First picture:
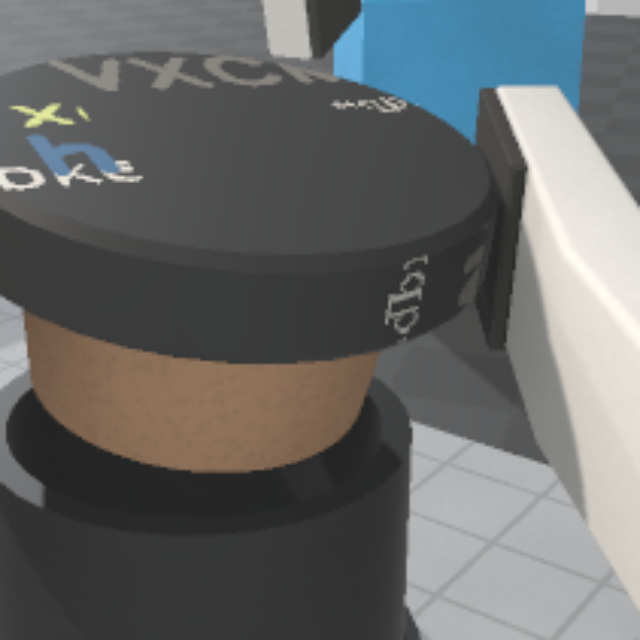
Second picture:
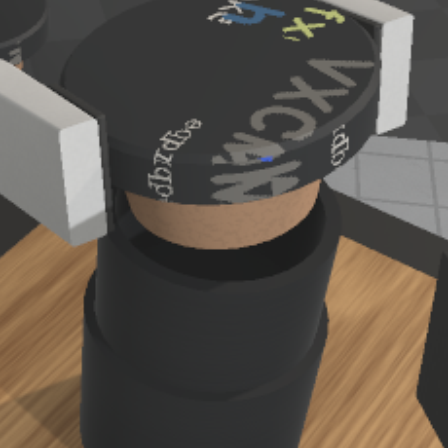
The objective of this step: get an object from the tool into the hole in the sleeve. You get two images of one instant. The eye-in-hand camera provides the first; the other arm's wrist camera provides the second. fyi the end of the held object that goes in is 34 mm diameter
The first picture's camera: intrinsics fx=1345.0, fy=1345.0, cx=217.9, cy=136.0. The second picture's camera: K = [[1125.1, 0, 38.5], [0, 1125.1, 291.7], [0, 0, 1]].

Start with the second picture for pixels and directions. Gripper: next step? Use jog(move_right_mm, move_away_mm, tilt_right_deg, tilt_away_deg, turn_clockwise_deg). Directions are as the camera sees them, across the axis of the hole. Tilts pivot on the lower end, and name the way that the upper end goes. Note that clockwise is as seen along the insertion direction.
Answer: jog(0.1, 0.2, 8, -1, 0)
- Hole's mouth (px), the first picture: (194, 418)
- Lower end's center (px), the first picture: (196, 373)
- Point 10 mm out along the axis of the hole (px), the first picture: (194, 318)
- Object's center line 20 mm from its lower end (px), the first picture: (219, 174)
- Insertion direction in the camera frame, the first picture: [0.00, 0.97, 0.26]
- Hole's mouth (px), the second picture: (219, 208)
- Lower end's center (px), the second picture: (221, 187)
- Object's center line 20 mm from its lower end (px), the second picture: (216, 83)
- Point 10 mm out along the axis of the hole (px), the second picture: (226, 160)
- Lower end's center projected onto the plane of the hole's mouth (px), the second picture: (218, 208)
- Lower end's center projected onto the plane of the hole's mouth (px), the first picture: (196, 418)
